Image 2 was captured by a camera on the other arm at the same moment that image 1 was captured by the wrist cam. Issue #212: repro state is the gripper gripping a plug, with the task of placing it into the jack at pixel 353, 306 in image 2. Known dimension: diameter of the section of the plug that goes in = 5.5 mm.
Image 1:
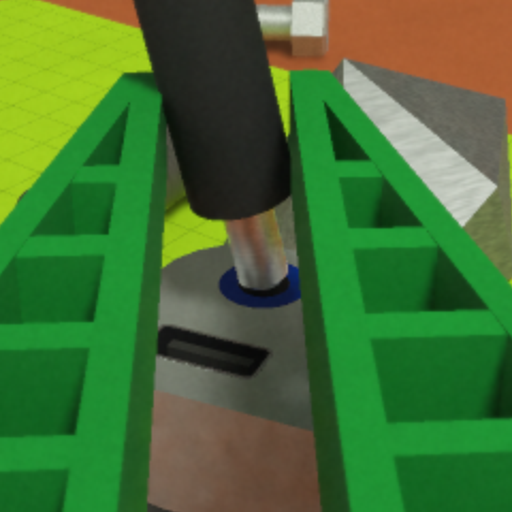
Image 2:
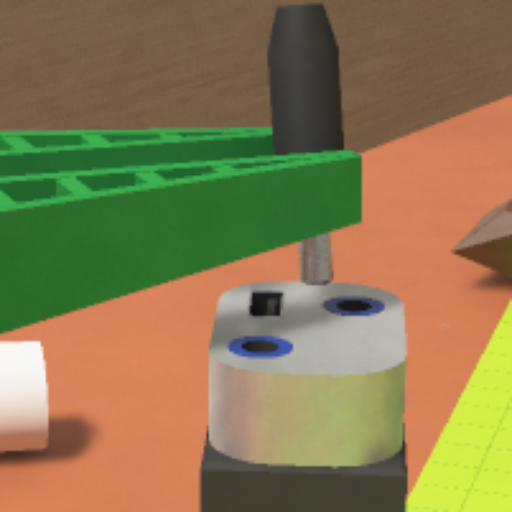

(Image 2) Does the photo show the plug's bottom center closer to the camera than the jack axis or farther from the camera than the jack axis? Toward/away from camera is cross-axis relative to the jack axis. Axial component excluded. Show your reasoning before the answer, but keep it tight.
Image 2: bottom at (317, 284), jack at (353, 306)
Image 1: bottom at (265, 280), jack at (264, 283)
Let g be the gap along the axis, d the offset away from image 2's camera, and s the offset to the right in image 2
s ≈ -6.1 mm
In image 2 it looks 3.4 mm out along the axis: 0.95 g + 0.32 d = 3.4
In image 1 it looks 0.1 mm across the axis (right is positive): -0.91 d + 0.42 s = 0.1
Solving: g = 4.6 mm, d = -2.9 mm
Final answer: closer
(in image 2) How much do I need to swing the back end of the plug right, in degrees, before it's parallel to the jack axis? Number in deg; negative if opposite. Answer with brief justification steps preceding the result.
Bottom at (317, 284)
30 mm back along its center line: (305, 100)
If it were straight, that would be at (322, 104)
The difference has a component of 17.1 px left
At about 6.24 px/mm, that's 17.1 / 6.24 = 2.7 mm
Its back end leans asin(2.7 / 30) = 5° that way, so its bottom points right
Final answer: 5
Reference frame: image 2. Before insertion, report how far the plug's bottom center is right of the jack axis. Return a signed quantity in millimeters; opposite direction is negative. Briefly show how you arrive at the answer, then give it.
Bottom at (317, 284), jack at (353, 306)
Gap along the axis ≈ 4.6 mm
Pushed straight in, it lands at (316, 310)
Its miss has a component of 37.1 px left
Scale that way ≈ 6.06 px/mm
Offset = 37.1 / 6.06 = 6.1 mm
Final answer: -6.1
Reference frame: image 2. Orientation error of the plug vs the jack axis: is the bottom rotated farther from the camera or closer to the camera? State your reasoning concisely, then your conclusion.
If it were straight, the plug would be seen about 72° from end-on
It's seen about 83° from end-on
Its back end leans 83 - 72 = 11° farther from the camera, so its bottom points closer to the camera
Final answer: closer
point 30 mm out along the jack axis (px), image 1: (263, 37)
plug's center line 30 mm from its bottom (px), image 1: (200, 25)
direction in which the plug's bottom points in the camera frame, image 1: [0.19, 0.89, 0.42]
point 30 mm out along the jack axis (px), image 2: (359, 129)
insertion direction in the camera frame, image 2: [0.00, 0.94, 0.35]
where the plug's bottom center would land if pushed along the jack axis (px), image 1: (265, 316)
